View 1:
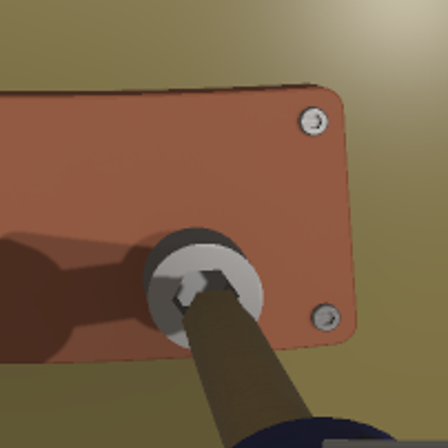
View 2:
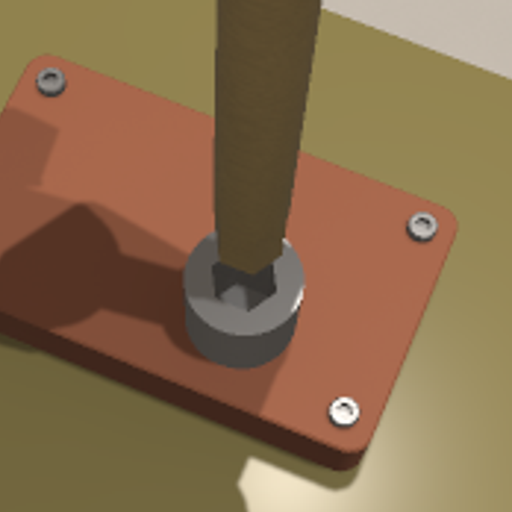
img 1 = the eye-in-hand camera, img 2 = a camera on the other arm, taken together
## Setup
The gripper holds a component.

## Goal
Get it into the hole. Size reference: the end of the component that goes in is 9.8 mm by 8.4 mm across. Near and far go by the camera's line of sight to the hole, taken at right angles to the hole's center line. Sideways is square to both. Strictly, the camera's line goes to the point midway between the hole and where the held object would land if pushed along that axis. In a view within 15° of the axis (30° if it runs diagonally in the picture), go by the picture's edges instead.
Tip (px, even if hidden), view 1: (215, 317)
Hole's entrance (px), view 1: (205, 298)
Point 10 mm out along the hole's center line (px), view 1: (213, 315)
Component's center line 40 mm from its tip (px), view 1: (260, 415)
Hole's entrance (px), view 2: (244, 279)
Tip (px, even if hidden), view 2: (248, 244)
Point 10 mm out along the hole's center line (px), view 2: (247, 244)
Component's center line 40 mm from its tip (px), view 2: (265, 40)
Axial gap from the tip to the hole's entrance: 10.5 mm
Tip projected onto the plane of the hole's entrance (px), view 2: (245, 280)
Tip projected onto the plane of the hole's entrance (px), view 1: (207, 298)
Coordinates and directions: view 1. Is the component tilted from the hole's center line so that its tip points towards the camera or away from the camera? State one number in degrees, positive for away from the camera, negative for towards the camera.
0.1
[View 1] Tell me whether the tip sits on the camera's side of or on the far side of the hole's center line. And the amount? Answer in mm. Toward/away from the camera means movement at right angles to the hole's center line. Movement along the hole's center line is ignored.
Far side, 0.2 mm
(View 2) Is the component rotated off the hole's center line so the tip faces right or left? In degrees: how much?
Right, 0.2 deg
